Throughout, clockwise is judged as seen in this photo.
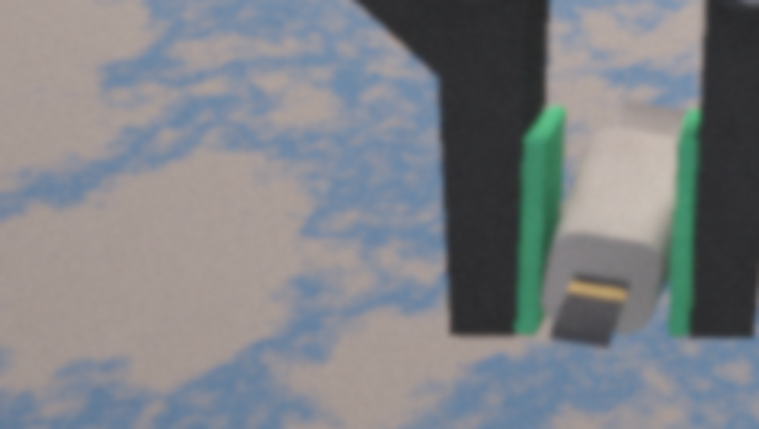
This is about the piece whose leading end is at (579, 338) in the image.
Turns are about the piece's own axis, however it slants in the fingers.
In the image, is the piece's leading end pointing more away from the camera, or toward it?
toward

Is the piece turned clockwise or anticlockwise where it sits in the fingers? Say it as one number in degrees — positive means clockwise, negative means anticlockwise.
8.7
